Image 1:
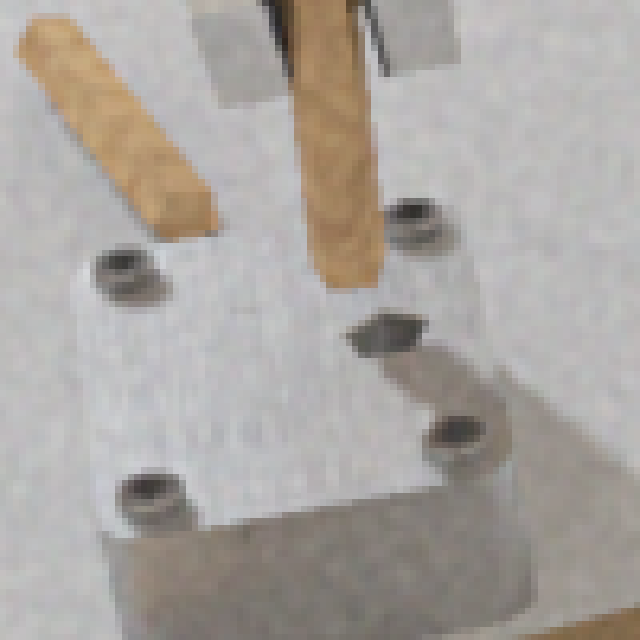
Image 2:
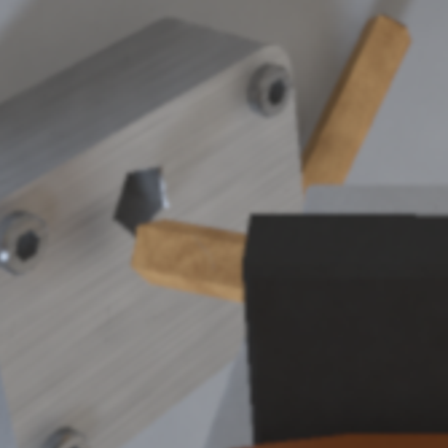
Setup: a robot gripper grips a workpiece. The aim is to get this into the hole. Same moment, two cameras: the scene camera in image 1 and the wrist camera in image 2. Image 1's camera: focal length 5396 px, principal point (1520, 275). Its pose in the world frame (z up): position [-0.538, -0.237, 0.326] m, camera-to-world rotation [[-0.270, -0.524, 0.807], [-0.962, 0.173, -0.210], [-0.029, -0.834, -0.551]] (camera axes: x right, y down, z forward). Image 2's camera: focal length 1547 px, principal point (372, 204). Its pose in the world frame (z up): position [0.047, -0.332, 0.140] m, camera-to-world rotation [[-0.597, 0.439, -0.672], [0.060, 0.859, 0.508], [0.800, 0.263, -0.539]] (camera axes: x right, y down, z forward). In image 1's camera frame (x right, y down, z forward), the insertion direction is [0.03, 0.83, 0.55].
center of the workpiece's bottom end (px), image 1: (350, 272)
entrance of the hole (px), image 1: (386, 333)
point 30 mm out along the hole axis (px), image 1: (343, 84)
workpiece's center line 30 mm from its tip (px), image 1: (325, 48)
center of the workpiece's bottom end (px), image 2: (147, 249)
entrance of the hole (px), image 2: (141, 201)
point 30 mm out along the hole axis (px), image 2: (339, 273)
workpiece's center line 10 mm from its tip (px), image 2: (219, 263)
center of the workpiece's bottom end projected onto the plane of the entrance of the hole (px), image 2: (116, 237)
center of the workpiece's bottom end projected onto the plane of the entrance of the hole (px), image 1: (357, 312)
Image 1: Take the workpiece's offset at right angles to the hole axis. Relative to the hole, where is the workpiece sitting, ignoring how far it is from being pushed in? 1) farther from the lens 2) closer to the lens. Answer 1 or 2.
1
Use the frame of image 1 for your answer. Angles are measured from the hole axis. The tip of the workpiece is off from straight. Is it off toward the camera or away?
away
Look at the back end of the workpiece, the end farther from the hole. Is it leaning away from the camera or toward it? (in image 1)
Toward it
